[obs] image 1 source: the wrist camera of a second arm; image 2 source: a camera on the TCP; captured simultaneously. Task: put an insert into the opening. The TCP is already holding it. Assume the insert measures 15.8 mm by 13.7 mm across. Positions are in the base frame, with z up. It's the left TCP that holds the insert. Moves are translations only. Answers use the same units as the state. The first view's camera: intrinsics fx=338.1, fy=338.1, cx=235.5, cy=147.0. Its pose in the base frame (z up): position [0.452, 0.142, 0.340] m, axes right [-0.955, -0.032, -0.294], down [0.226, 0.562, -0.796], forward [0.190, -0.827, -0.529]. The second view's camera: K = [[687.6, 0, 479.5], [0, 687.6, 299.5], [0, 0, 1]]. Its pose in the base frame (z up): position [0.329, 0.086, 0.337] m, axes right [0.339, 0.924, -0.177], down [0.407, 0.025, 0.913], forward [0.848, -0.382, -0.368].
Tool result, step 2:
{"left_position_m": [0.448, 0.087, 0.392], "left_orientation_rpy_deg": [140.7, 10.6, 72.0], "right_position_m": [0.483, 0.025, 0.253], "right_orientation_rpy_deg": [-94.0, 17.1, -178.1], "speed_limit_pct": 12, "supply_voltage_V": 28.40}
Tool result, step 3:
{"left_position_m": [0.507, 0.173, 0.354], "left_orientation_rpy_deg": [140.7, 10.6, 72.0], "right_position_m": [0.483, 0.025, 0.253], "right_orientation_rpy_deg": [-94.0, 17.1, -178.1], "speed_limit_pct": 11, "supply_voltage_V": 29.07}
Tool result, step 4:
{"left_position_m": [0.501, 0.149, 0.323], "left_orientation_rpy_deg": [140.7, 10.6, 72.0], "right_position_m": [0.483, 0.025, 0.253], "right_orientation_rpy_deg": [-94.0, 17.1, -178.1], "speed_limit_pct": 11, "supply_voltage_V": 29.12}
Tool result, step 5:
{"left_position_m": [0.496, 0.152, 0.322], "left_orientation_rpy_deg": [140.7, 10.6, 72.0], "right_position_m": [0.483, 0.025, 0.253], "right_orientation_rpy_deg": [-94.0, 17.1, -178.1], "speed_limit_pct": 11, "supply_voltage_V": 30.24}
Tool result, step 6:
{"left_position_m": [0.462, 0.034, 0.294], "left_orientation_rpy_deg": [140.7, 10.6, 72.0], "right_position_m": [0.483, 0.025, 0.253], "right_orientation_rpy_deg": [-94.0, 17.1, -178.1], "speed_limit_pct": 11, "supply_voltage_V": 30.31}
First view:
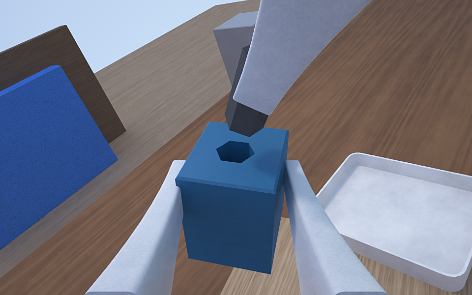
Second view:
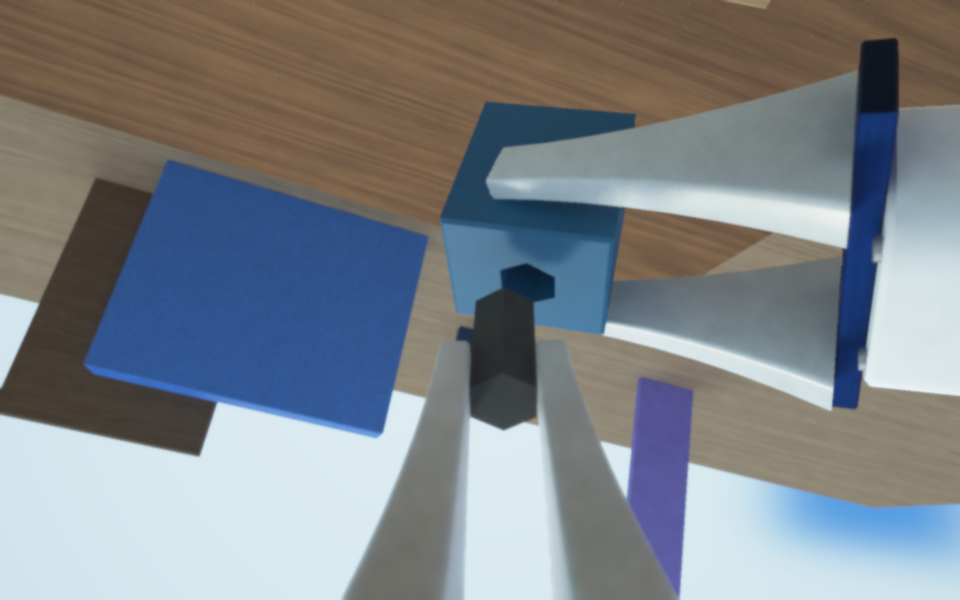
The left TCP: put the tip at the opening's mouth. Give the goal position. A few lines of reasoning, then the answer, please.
Now at [0.462, 0.034, 0.294]
Move by [0.007, 0.002, -0.011]
x: 0.462 + 0.007 = 0.469
y: 0.034 + 0.002 = 0.036
z: 0.294 - 0.011 = 0.283
So: [0.469, 0.036, 0.283]
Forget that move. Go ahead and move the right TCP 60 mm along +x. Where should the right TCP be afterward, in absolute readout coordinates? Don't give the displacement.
[0.543, 0.025, 0.253]
